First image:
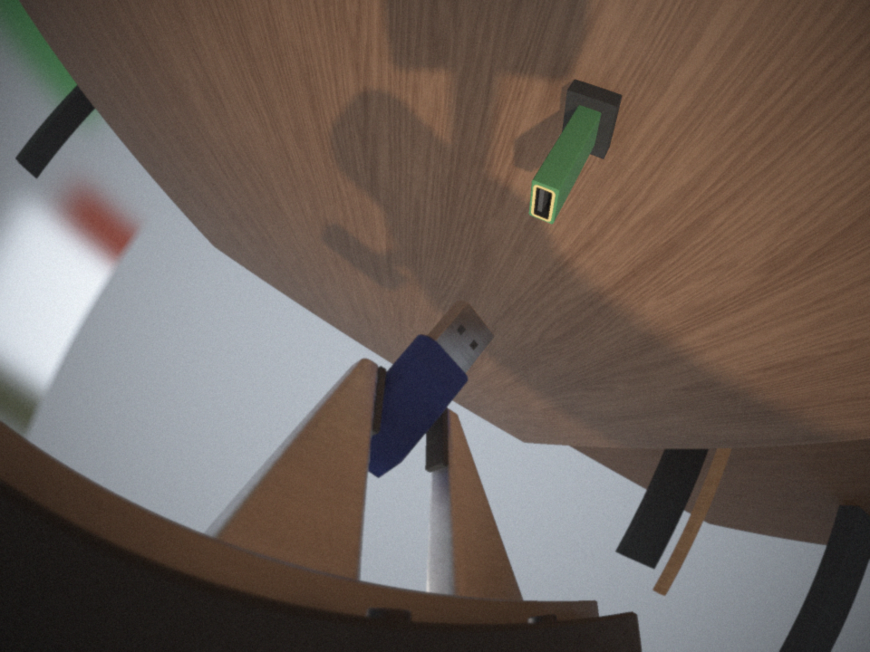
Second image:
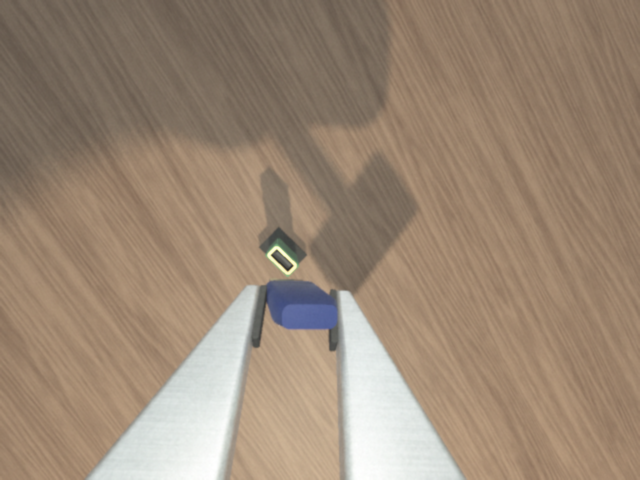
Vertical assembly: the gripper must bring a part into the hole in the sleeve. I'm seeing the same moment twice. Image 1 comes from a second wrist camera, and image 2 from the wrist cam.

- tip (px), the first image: (476, 318)
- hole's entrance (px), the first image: (542, 203)
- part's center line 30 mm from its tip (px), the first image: (394, 417)
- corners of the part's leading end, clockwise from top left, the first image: (456, 299), (468, 301), (495, 336), (483, 333)
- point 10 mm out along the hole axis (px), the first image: (528, 228)
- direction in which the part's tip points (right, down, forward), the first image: [0.62, -0.73, 0.27]
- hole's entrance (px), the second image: (282, 260)
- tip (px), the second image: (285, 285)
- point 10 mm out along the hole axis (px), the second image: (282, 263)
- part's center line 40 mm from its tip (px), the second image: (307, 313)
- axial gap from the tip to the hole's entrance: 42 mm
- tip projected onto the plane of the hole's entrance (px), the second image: (285, 266)
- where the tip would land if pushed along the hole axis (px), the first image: (546, 197)
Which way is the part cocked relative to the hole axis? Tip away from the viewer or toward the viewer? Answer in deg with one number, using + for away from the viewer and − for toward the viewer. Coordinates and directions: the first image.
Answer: 2
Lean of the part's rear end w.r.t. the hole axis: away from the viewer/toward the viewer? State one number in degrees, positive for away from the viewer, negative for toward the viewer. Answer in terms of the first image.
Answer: -2
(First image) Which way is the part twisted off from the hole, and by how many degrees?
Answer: Counterclockwise, 41°
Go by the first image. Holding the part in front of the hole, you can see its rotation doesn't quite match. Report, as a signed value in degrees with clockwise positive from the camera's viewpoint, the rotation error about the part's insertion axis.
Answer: -41 degrees
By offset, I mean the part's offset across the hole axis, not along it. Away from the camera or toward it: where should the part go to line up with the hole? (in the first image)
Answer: Away from it
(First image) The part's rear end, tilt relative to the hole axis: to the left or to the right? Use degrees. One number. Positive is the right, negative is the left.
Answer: -8
